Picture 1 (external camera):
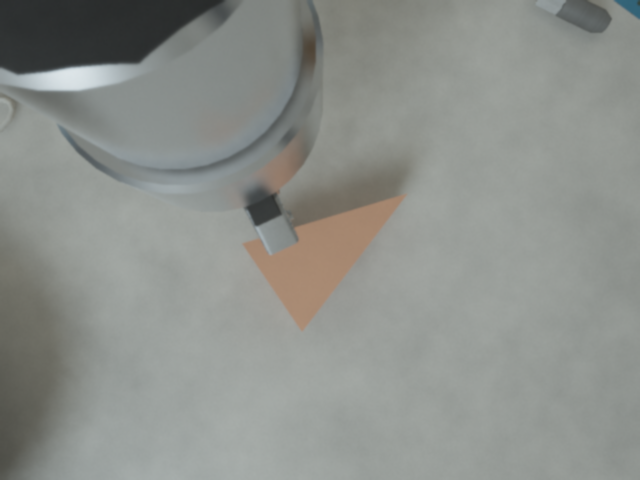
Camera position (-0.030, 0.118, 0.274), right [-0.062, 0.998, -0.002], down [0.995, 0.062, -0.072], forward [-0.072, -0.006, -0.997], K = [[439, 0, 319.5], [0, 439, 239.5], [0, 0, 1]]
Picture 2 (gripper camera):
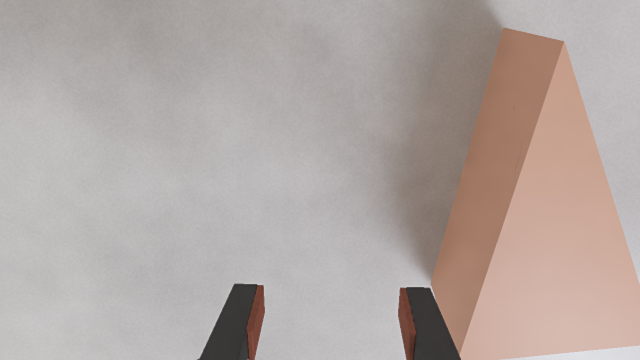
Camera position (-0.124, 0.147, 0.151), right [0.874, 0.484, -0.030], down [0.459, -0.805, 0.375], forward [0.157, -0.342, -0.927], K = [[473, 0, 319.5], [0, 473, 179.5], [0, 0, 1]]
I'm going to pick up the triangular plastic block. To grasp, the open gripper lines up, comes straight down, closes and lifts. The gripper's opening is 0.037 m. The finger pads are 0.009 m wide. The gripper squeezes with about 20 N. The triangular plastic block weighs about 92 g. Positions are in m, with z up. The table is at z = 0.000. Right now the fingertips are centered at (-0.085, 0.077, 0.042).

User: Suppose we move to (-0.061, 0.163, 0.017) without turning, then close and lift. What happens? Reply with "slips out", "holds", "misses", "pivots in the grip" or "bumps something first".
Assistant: holds
